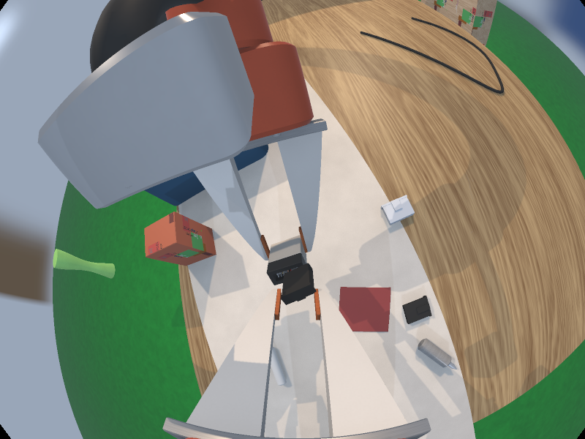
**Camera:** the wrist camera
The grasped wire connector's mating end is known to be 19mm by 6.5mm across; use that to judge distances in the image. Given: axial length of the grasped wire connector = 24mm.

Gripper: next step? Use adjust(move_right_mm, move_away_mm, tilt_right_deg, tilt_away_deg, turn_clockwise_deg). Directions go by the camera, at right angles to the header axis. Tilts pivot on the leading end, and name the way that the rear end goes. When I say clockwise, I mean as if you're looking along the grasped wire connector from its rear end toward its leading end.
adjust(-7.4, 2.9, 2, 5, 9)

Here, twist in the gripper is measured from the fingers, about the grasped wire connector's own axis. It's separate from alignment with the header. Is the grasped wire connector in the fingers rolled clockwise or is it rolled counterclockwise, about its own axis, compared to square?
counterclockwise

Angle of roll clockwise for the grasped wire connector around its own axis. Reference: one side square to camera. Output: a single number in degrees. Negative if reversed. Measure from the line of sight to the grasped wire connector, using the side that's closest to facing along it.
-31
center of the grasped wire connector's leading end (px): (298, 271)
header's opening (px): (287, 274)
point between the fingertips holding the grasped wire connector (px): (297, 291)
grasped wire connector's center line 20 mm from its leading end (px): (297, 290)
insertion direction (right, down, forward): [0.00, -0.43, 0.90]
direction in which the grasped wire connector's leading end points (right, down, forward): [0.02, -0.36, 0.93]
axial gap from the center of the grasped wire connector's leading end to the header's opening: 1 mm
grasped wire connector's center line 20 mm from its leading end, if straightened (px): (298, 292)
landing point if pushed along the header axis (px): (298, 271)
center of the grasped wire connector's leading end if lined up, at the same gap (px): (287, 274)
